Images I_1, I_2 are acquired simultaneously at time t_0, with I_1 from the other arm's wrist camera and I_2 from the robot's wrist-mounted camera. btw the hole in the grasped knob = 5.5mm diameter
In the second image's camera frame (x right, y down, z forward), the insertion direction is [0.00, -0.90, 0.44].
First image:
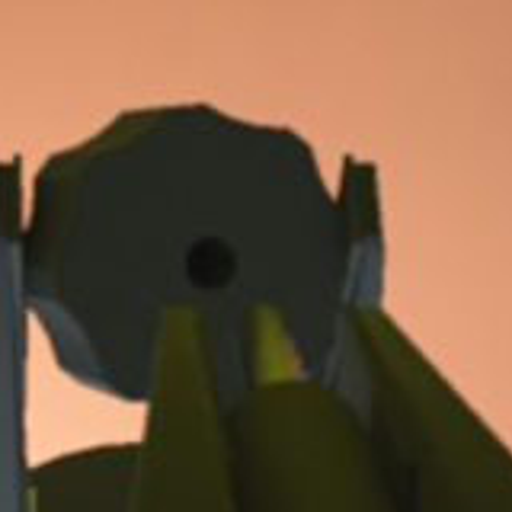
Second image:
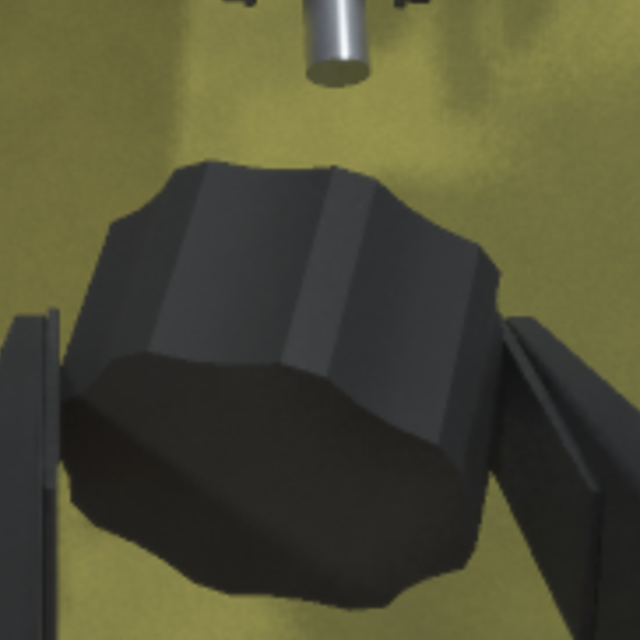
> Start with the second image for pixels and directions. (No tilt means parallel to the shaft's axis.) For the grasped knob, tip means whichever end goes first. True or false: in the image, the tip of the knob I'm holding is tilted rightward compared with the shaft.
True

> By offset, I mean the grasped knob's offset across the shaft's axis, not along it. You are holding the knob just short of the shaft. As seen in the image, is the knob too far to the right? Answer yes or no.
No

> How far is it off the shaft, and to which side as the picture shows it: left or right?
3.3 mm to the left

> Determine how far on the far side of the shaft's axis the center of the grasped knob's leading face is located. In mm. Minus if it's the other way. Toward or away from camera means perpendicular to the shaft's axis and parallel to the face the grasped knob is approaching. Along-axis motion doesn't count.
0.1

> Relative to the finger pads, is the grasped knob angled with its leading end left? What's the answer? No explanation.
no

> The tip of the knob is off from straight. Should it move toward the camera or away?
toward

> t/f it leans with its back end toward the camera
true
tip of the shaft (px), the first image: (260, 332)
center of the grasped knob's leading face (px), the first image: (211, 263)
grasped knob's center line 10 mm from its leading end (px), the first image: (178, 259)
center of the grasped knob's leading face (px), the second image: (307, 294)
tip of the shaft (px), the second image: (338, 72)
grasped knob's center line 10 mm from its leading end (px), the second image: (278, 400)
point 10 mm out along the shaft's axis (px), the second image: (344, 187)
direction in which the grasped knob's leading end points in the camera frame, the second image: [0.28, -0.73, 0.63]
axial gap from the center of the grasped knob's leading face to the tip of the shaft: 18.7 mm
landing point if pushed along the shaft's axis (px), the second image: (297, 75)
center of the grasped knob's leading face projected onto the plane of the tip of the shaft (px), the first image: (224, 326)
